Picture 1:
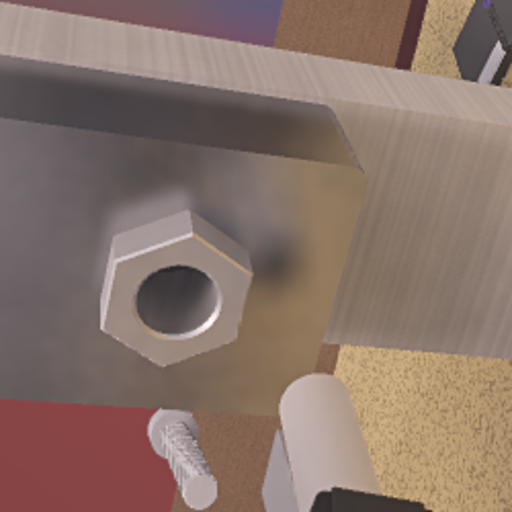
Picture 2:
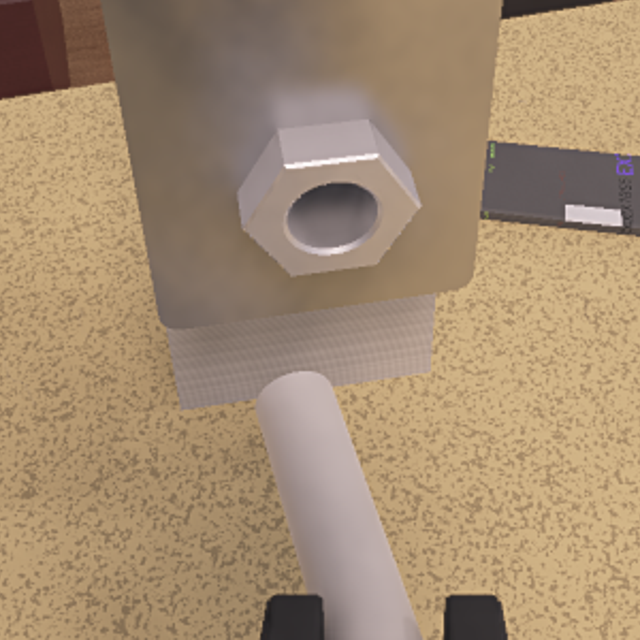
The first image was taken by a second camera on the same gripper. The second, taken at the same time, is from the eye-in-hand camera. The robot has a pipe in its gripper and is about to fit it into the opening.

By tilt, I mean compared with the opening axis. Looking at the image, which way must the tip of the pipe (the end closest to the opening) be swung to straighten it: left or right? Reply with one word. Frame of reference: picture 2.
right
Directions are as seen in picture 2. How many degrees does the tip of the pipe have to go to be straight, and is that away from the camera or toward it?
3°, toward the camera
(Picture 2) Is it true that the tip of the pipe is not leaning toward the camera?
Yes
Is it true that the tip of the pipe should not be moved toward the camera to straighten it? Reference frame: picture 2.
No
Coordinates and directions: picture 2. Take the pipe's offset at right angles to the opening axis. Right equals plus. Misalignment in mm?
-10 mm
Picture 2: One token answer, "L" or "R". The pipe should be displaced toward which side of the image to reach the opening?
R
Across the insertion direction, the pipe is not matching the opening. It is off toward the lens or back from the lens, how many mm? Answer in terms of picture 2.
Back from the lens, 21 mm.
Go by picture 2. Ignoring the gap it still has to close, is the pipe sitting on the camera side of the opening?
No
